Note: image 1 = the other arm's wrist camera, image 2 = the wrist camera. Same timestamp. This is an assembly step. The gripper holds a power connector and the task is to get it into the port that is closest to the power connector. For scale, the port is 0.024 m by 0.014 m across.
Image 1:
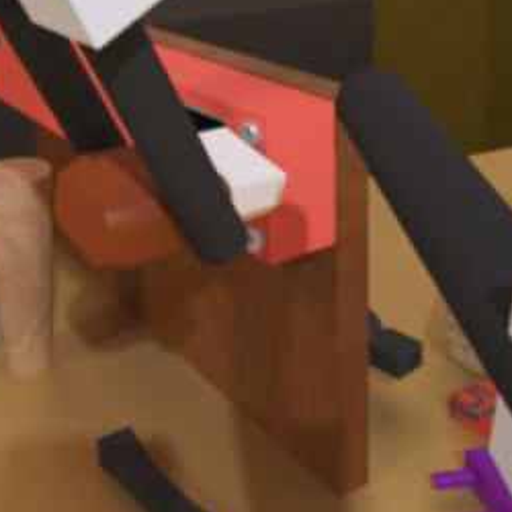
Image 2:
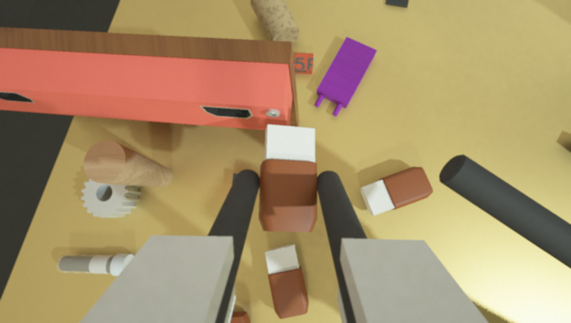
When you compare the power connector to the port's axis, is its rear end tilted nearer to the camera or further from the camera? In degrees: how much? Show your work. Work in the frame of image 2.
If it were straight, the power connector would be seen about 74° from end-on
It's seen about 71° from end-on
Its rear end leans 74 - 71 = 3° nearer to the camera, so its leading end points further from the camera
=> nearer, 3°

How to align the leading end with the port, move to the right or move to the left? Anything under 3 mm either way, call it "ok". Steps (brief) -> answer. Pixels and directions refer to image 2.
Leading end at (288, 130), port at (228, 112)
Gap along the axis ≈ 7.3 mm
Pushed straight in, it lands at (290, 116)
Its miss has a component of 61.9 px to the right
Scale that way ≈ 1.93 px/mm
Offset = 61.9 / 1.93 = 32.1 mm
=> left

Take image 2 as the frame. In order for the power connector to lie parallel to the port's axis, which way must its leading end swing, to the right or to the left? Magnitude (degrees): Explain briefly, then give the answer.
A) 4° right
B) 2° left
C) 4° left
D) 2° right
Leading end at (288, 130)
50 mm back along its center line: (287, 231)
If it were straight, that would be at (278, 230)
The difference has a component of 7.9 px to the right
At about 2.08 px/mm, that's 7.9 / 2.08 = 3.8 mm
Its rear end leans asin(3.8 / 50) = 4° that way, so its leading end points to the left
=> A

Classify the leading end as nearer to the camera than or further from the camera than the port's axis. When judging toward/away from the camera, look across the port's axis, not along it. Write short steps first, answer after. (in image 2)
Image 2: leading end at (288, 130), port at (228, 112)
Image 1: leading end at (250, 173), port at (202, 135)
Let g be the gap along the axis, d the offset away from image 2's camera, and s the offset to the right in image 2
s ≈ 32.0 mm
In image 2 it looks 3.9 mm out along the axis: 0.95 g + 0.3 d - 0.03 s = 3.9
In image 1 it looks 11.9 mm across the axis (down is positive): 0.83 d + 0.55 s = 11.9
Solving: g = 7.3 mm, d = -6.9 mm
=> nearer

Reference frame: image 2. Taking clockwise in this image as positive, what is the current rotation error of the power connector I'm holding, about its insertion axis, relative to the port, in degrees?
+16°

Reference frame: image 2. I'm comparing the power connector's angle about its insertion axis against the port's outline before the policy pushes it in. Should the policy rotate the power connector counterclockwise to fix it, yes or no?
Yes.
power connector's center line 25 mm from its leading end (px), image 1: (170, 193)
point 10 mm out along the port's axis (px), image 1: (173, 142)
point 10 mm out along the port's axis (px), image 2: (225, 131)
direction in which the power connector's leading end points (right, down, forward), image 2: [0.02, -0.97, 0.23]
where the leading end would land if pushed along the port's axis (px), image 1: (273, 166)
